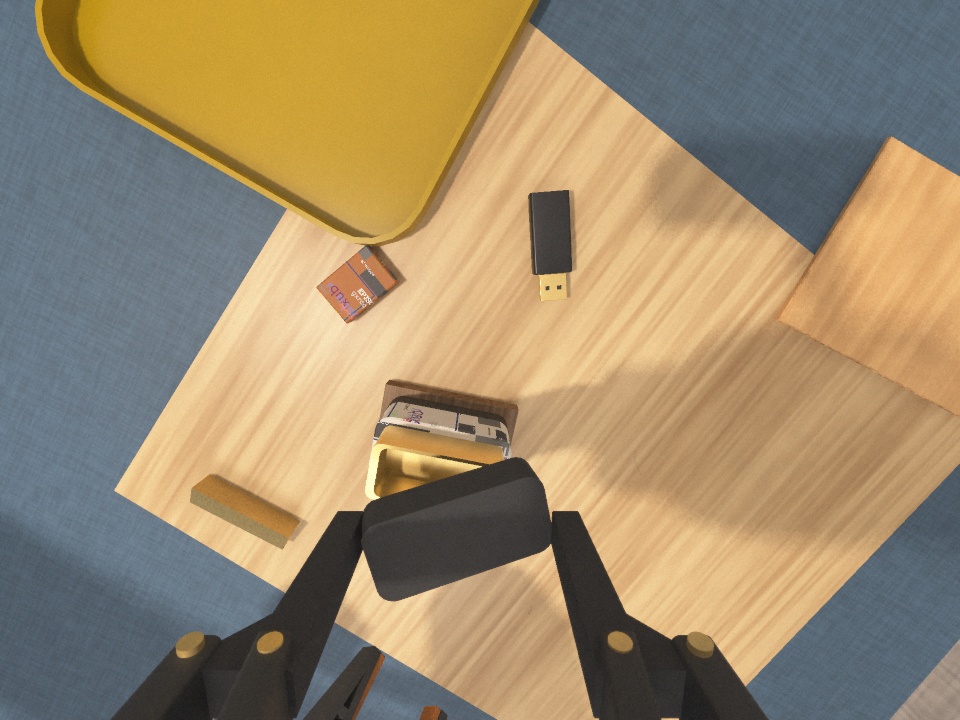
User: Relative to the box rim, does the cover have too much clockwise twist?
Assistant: No.
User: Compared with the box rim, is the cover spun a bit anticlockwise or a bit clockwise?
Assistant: anticlockwise
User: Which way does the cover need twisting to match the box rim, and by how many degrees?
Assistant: Clockwise, 24°
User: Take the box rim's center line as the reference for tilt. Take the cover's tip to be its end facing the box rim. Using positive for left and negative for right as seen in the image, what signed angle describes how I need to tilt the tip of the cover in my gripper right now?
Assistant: -12°
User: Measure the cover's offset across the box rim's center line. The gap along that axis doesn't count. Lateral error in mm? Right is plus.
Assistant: 7.8 mm
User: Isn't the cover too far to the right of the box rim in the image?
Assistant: Yes
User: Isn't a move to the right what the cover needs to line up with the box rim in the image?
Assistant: No
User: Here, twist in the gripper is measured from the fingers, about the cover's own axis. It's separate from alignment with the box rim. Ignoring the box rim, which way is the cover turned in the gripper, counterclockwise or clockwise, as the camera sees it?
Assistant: It's turned counterclockwise in the gripper.
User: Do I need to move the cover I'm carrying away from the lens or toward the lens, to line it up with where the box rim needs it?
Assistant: I need to move it away from the lens.
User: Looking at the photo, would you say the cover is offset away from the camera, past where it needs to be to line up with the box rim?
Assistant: No
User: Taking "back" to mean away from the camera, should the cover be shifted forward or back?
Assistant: back
